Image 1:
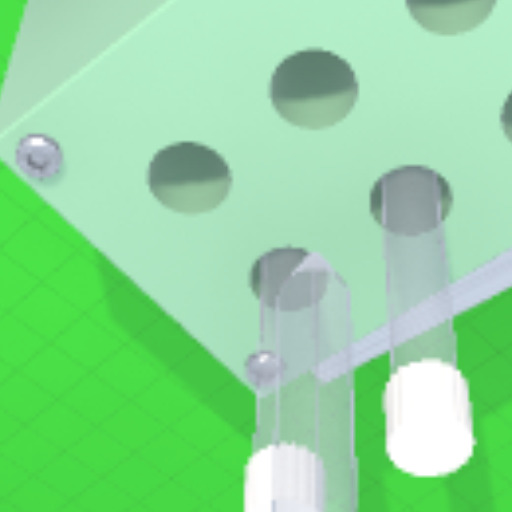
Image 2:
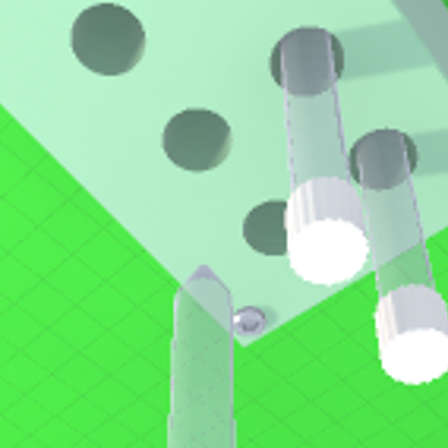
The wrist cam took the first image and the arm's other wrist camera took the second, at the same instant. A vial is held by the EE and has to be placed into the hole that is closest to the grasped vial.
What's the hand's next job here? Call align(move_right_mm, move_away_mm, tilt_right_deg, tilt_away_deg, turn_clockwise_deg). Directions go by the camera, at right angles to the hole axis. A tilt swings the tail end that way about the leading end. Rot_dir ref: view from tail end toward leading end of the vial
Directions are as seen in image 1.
align(-0.1, -1.4, 0, 0, 0)
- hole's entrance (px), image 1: (313, 90)
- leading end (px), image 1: (314, 259)
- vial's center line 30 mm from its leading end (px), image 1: (314, 427)
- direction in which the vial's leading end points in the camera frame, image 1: [0.00, -0.72, 0.70]
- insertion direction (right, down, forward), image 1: [0.00, -0.72, 0.69]
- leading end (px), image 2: (203, 270)
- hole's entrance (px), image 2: (197, 140)
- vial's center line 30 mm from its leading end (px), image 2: (202, 406)
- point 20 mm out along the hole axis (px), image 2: (196, 206)
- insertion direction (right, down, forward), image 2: [0.01, -0.73, 0.69]
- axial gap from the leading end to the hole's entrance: 37.2 mm
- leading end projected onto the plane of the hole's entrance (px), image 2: (205, 140)
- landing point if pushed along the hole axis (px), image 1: (314, 99)

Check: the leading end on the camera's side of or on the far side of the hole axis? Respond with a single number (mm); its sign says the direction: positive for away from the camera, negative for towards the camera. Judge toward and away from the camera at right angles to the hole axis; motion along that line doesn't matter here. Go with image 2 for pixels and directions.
-0.1
